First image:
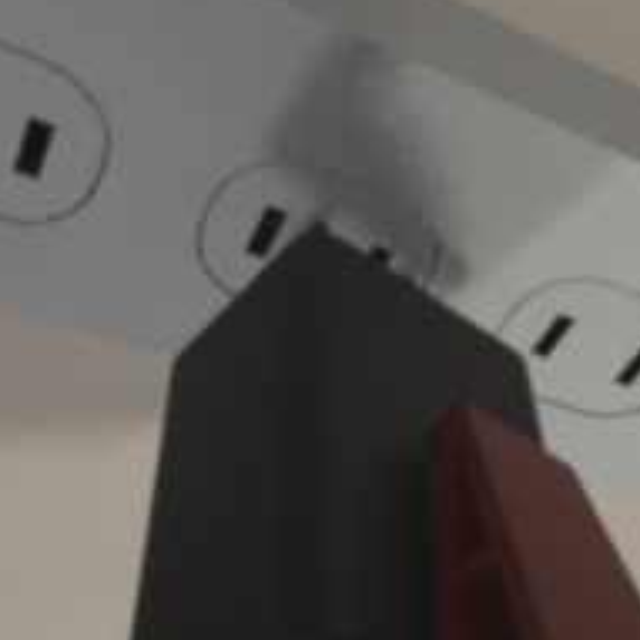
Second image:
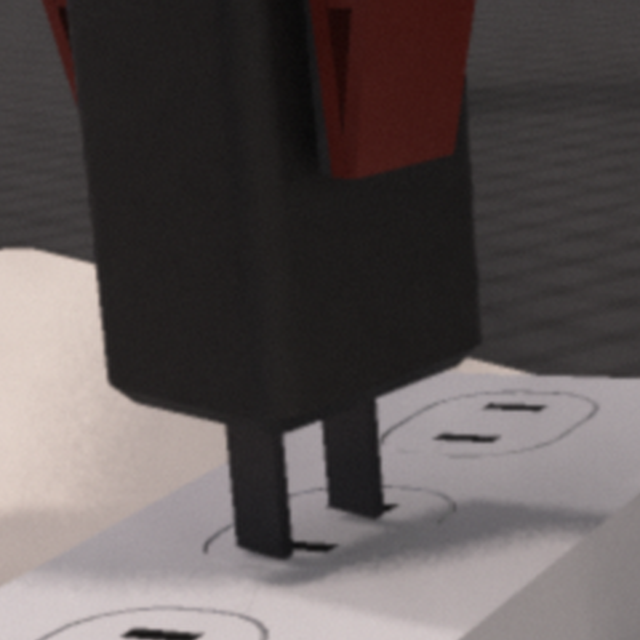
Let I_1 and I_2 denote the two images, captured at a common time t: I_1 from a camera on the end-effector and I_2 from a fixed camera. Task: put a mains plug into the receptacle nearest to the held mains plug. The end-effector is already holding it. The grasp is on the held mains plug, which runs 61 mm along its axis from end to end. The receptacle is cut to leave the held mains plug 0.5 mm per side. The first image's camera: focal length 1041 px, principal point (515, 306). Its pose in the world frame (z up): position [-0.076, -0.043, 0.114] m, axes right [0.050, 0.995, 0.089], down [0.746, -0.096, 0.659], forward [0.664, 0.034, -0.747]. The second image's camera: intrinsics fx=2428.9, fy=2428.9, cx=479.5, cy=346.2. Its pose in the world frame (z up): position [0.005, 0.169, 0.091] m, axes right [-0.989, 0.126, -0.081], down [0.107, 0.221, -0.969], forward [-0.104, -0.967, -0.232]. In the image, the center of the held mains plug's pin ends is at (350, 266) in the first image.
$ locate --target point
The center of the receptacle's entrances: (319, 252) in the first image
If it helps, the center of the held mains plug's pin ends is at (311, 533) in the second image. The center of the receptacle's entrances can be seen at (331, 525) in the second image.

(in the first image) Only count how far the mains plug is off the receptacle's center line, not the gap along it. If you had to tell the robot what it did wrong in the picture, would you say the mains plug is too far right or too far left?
I'd say it's too far right.

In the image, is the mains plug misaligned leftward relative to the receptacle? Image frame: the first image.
No

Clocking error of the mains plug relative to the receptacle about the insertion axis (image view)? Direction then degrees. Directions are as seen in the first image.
CW 16 deg

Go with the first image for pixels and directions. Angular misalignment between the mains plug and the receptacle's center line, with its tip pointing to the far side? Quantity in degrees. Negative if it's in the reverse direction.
1

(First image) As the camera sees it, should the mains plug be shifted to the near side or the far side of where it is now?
the near side

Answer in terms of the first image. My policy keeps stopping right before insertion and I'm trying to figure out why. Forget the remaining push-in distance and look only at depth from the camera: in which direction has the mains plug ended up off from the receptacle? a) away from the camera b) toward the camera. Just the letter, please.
a
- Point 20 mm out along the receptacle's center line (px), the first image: (309, 377)
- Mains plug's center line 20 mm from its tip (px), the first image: (355, 388)
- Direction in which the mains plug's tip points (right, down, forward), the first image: [-0.14, -0.64, 0.75]
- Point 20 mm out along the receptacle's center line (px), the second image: (311, 328)
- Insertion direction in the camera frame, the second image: [0.08, 0.97, 0.23]
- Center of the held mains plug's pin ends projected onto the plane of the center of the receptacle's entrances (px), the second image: (312, 537)
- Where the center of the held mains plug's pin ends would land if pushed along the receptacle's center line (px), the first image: (350, 263)

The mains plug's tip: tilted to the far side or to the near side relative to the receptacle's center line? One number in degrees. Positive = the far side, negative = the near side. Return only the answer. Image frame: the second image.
3

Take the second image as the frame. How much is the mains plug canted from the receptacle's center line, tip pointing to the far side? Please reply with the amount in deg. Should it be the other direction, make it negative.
3
